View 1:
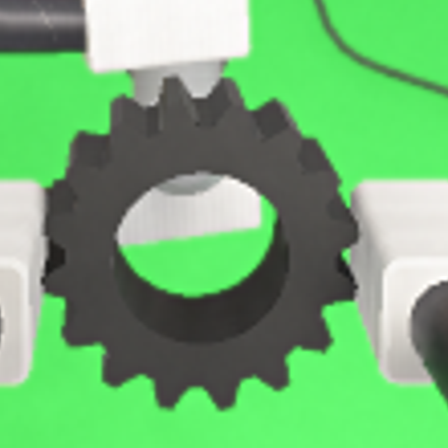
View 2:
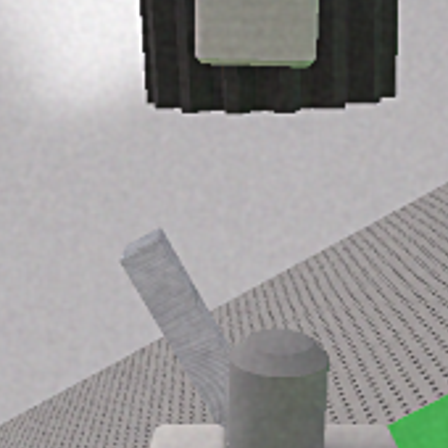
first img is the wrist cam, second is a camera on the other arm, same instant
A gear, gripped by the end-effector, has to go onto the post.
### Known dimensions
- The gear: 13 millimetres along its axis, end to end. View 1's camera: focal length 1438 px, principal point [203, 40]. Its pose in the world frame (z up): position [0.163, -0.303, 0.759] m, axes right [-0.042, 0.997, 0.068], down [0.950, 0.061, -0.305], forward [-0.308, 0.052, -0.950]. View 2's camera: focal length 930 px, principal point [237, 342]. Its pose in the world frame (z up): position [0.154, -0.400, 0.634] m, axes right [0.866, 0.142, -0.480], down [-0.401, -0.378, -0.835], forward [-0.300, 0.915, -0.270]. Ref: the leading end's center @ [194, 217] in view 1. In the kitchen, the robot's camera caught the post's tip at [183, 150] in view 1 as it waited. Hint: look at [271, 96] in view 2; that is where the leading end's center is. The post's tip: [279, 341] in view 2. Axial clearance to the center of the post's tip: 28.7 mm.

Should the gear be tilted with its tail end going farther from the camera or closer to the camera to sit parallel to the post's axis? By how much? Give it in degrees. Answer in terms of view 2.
1° closer
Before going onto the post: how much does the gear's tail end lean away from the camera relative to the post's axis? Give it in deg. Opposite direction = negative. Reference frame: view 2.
+1
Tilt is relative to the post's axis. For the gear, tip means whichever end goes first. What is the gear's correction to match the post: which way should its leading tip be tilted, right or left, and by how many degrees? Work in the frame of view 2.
Left, 4 degrees
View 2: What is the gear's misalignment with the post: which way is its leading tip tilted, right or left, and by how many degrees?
Right, 4 degrees
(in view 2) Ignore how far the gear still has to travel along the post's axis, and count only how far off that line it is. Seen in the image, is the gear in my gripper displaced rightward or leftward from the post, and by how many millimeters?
Leftward, 2.1 mm
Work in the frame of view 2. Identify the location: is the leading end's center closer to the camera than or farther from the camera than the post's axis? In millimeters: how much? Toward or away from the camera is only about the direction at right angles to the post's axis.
0.4 mm farther
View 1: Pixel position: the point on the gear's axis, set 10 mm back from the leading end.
[199, 249]
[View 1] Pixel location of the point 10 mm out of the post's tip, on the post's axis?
[186, 177]
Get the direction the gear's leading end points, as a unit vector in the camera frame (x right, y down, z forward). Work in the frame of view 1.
[-0.05, -0.15, 0.99]
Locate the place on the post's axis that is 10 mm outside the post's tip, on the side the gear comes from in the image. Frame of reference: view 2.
[283, 261]
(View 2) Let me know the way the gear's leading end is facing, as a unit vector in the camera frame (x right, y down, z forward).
[0.04, 0.93, 0.37]
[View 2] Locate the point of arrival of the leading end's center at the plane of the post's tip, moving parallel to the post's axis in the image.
[262, 339]
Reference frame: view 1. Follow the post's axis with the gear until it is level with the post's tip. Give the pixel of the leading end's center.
[186, 132]
